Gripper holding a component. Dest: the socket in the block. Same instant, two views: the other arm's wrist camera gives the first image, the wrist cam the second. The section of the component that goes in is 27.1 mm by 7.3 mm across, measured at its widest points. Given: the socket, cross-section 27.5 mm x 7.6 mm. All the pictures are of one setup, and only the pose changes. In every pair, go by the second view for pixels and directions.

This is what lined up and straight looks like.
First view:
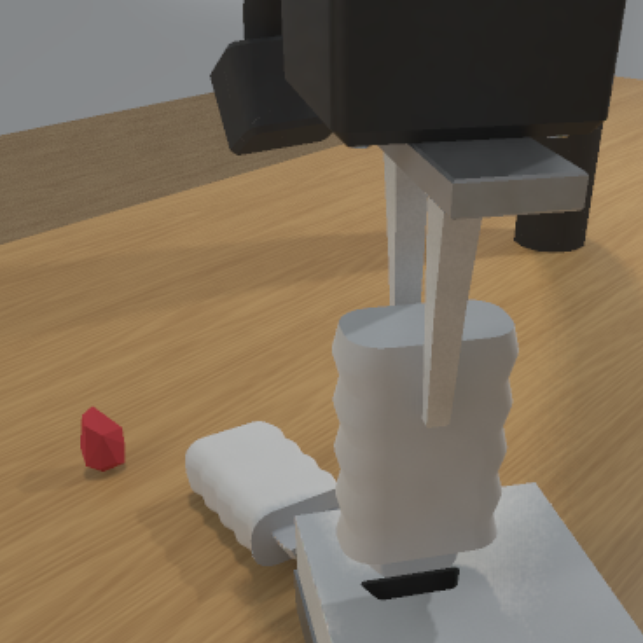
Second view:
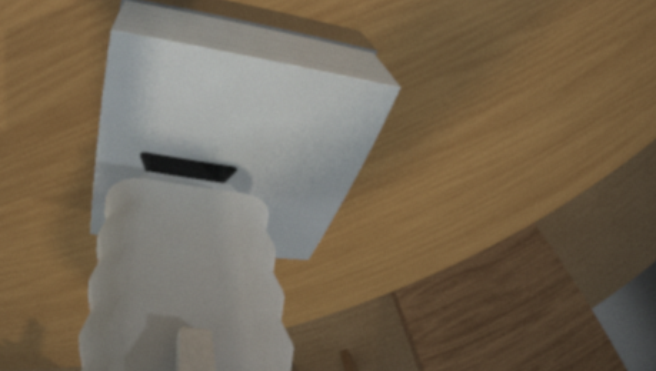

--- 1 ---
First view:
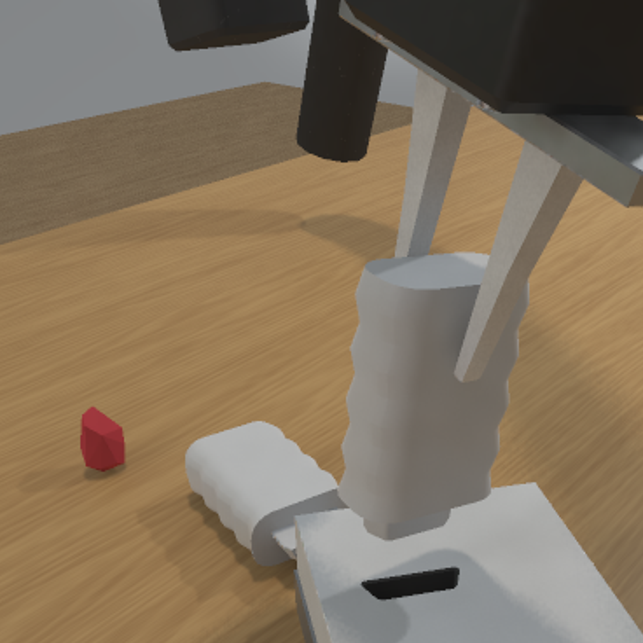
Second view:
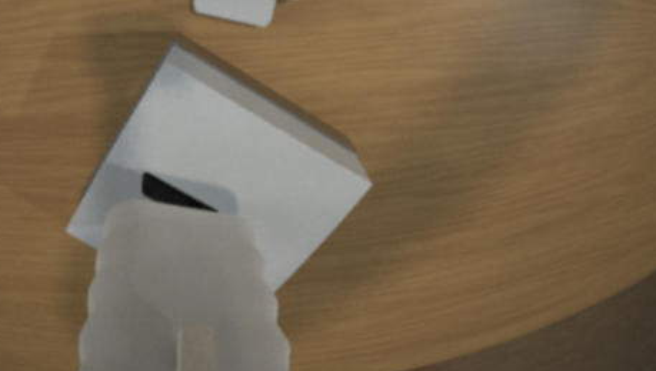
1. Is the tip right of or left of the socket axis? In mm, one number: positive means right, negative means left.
2.0
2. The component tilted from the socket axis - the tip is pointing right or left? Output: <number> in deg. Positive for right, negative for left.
-6
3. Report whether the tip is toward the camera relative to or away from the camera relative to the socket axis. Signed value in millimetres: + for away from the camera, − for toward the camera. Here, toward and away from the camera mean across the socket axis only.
-5.2
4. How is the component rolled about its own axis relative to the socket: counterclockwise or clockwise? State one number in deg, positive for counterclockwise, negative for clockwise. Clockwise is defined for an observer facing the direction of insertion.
18
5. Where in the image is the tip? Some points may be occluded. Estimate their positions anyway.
(180, 216)
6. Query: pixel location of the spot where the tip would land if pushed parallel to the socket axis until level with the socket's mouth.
(184, 189)
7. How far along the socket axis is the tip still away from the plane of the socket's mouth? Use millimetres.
15.7 mm

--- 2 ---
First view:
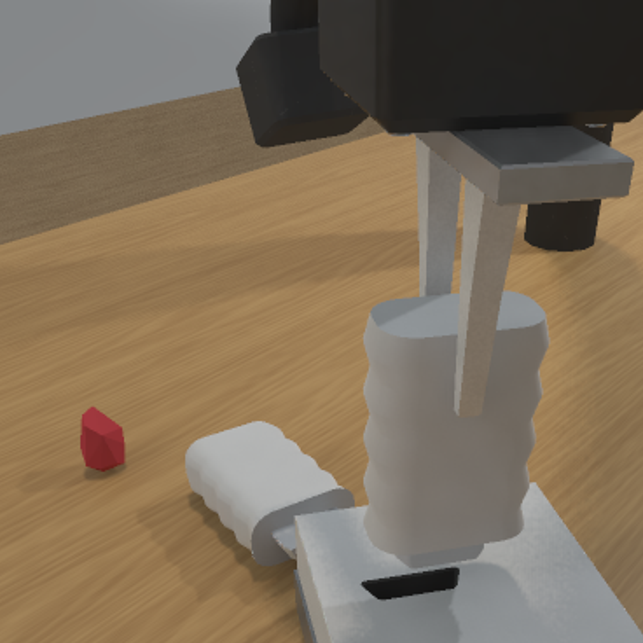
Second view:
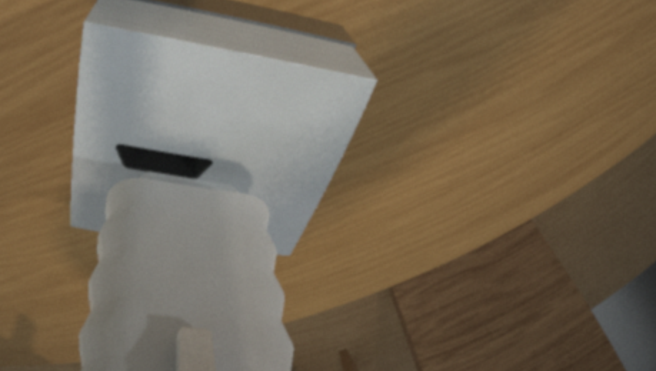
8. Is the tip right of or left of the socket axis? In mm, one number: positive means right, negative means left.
7.5
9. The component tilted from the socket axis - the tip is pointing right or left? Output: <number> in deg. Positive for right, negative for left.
0
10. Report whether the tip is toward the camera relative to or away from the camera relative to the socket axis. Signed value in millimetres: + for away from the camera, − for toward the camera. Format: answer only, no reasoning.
1.0
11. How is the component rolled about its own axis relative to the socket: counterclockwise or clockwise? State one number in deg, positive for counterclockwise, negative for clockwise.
0
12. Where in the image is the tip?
(187, 186)
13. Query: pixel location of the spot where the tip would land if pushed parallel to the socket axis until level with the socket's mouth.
(187, 167)
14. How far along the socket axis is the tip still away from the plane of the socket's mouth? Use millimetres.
8.5 mm
